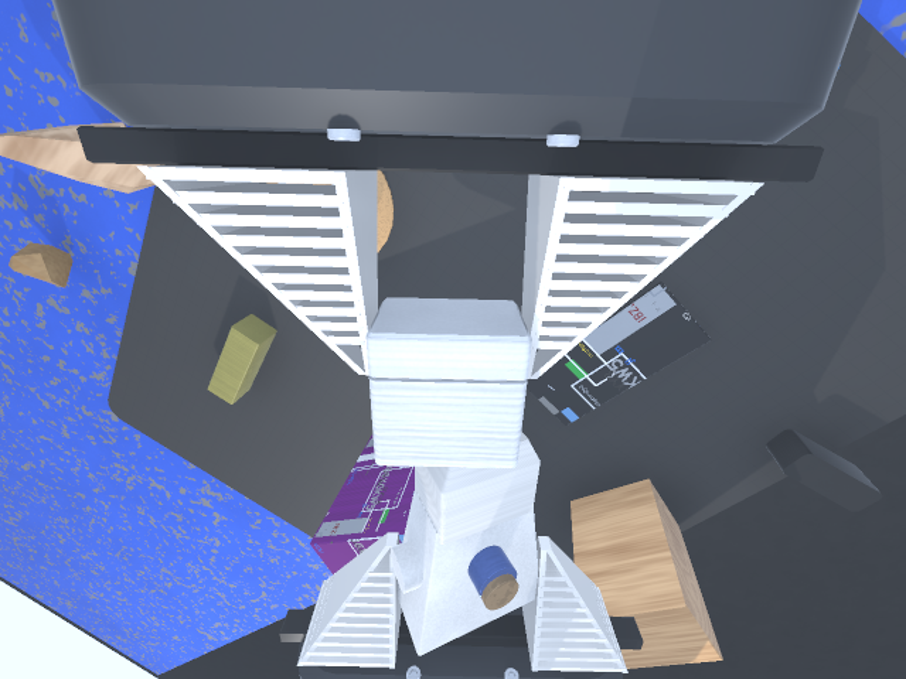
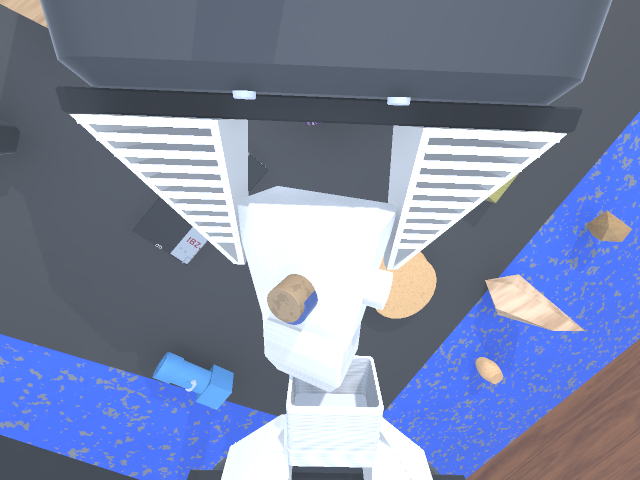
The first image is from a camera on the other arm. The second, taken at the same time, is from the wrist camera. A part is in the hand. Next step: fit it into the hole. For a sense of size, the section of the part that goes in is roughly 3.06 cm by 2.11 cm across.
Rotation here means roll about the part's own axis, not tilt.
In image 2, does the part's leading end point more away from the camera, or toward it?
Away
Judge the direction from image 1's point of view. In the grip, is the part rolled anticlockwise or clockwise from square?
Anticlockwise
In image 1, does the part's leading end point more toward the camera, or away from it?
Toward
